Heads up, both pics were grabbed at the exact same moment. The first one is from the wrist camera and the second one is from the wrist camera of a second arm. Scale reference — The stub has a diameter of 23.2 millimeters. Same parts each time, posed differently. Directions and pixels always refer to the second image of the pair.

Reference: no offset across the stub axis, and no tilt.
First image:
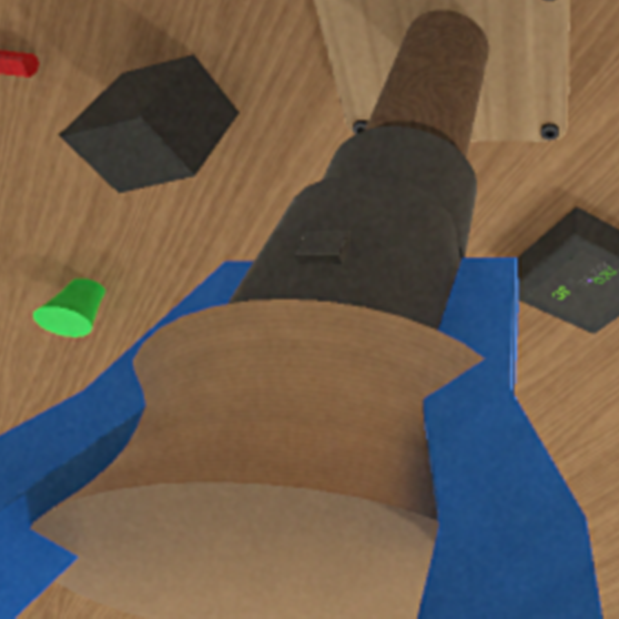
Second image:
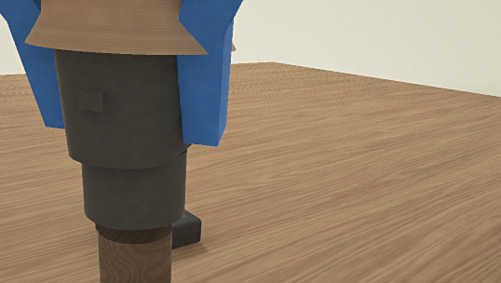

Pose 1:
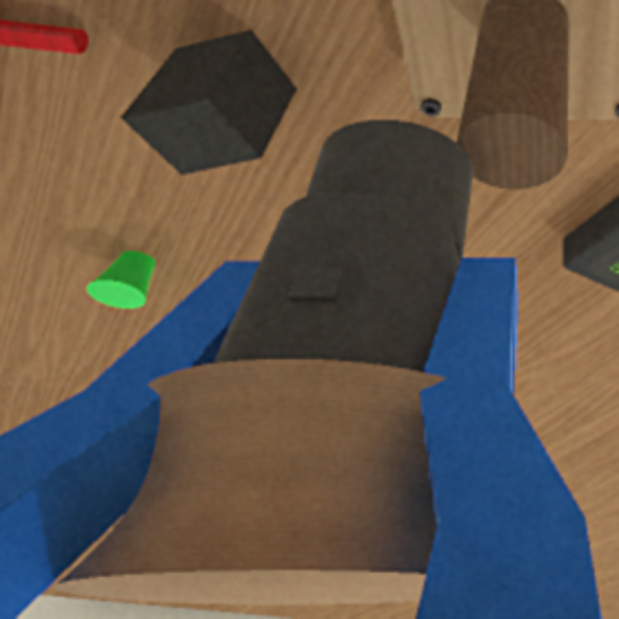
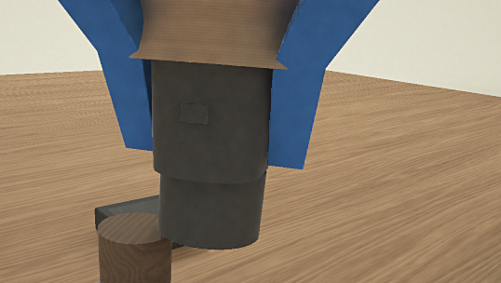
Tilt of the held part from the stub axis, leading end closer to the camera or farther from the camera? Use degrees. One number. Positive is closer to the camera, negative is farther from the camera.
6
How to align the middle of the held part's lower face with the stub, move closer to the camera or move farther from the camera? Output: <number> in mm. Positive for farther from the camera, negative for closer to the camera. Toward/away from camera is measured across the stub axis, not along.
6
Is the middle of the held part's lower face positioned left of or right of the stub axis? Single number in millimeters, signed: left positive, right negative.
-22
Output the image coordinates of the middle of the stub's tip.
[135, 227]

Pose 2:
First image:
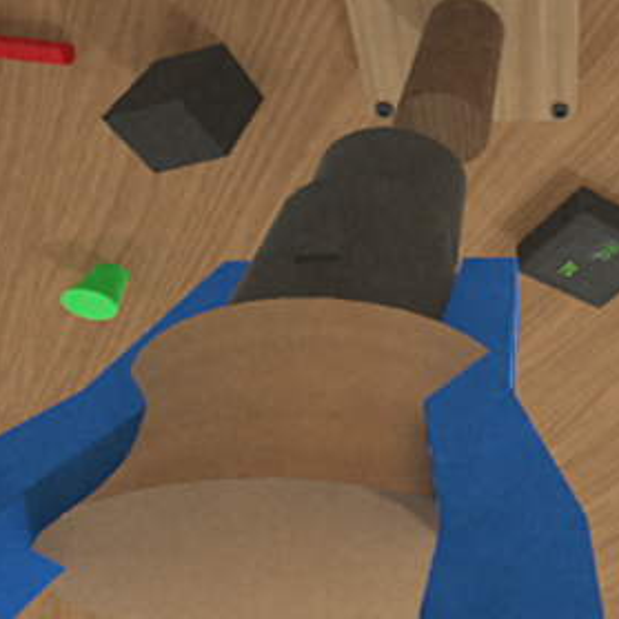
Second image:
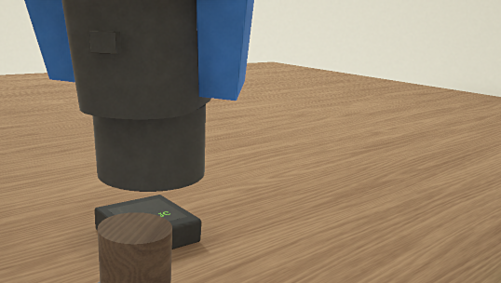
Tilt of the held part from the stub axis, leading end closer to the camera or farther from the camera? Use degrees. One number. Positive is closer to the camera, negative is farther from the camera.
1
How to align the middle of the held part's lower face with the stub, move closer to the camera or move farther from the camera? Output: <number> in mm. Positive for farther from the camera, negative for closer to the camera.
5
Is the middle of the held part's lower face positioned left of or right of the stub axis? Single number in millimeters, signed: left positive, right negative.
-5
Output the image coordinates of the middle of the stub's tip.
[135, 227]

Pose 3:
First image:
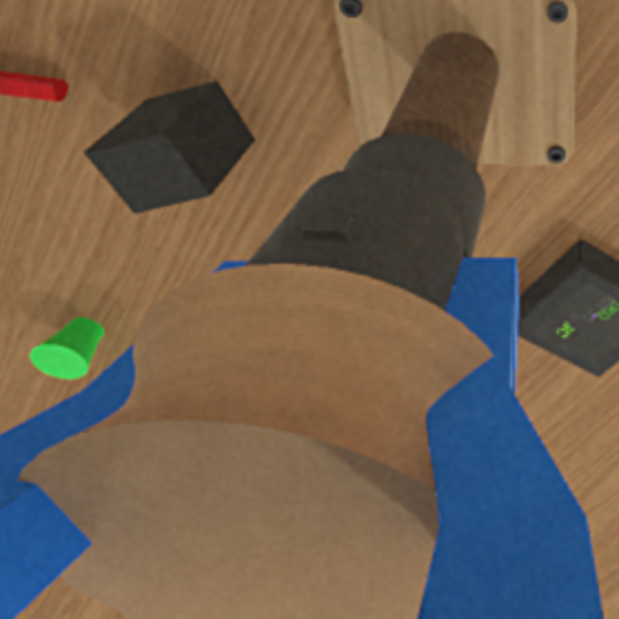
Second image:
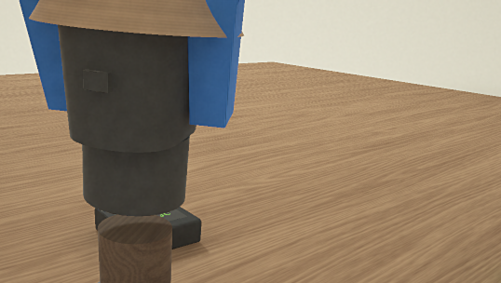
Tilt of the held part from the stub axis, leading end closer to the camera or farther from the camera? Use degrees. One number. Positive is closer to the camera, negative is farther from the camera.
-1
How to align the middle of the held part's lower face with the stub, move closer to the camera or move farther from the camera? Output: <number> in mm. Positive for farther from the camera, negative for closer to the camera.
0
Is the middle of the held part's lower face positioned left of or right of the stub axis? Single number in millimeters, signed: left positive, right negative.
0
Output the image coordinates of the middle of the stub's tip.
[135, 227]
